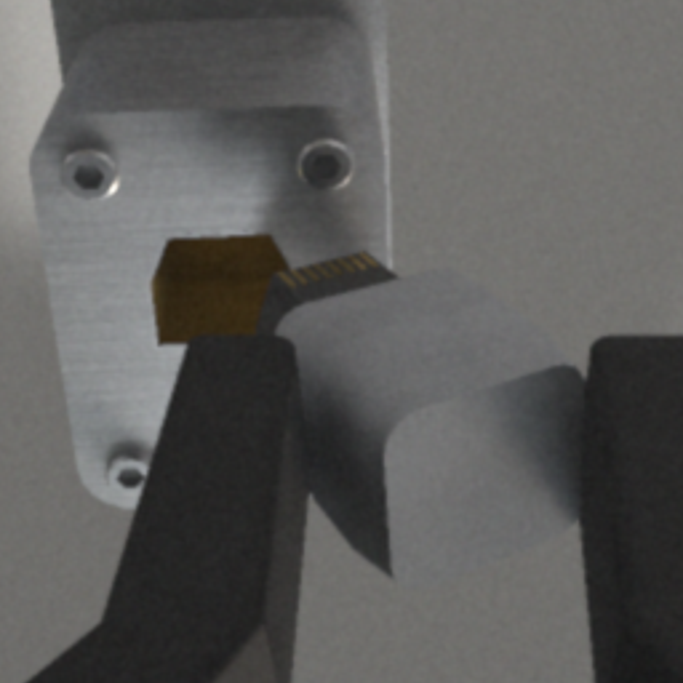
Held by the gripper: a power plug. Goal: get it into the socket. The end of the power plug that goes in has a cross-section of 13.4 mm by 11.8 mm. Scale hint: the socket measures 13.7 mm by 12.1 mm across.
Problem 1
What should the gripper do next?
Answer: Tilt the power plug's back end 23° left and 11° away from the camera, pivoting on its leading end. Shift the power plug 9.5 mm left. Then push it straight in.

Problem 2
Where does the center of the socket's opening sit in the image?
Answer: [223, 290]

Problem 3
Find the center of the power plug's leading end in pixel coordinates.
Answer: [323, 318]

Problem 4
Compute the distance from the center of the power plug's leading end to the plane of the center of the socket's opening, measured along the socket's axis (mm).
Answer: 3.8 mm

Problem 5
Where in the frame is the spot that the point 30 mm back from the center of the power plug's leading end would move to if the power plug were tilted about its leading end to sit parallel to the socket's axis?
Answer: [326, 554]

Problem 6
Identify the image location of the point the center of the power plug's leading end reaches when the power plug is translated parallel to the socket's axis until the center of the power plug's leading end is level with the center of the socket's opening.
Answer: [322, 296]
